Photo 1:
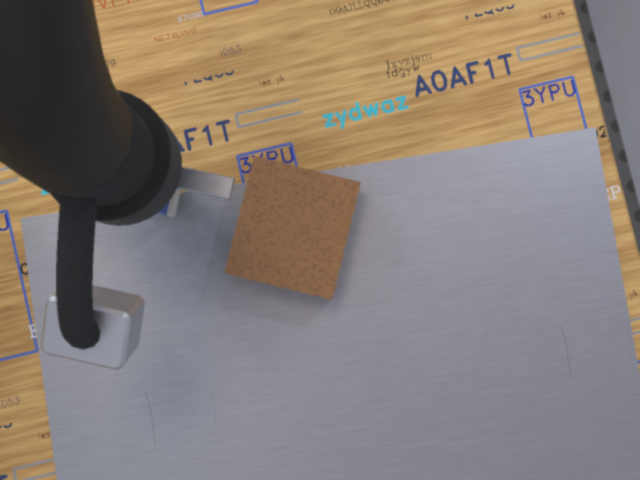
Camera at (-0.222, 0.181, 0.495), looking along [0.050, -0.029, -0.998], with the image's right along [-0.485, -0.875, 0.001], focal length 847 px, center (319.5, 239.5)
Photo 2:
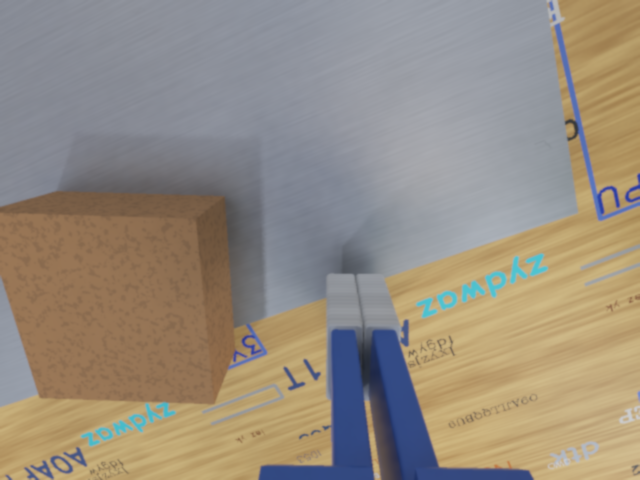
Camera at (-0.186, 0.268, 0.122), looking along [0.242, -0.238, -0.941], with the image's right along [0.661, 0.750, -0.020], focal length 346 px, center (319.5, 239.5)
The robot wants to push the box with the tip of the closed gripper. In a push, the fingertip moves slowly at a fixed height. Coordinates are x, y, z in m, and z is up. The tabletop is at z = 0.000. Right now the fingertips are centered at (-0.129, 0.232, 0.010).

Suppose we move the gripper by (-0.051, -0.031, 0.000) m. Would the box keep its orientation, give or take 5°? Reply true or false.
false
